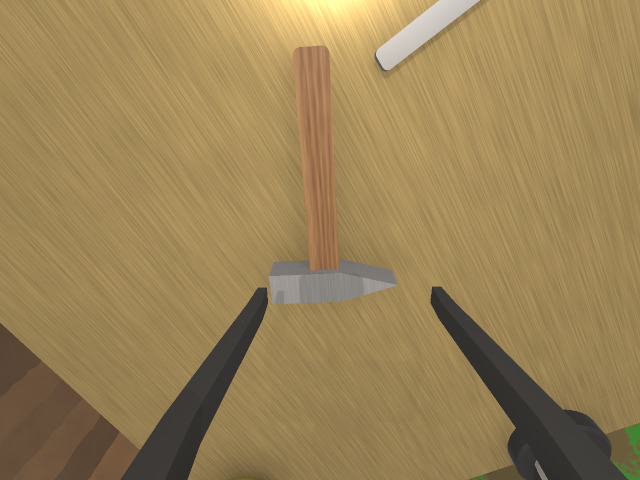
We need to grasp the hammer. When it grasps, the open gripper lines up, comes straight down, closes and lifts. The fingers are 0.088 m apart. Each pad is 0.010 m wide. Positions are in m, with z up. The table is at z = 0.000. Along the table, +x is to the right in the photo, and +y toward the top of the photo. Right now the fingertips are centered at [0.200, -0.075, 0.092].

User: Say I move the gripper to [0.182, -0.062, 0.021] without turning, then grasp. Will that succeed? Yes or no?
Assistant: No
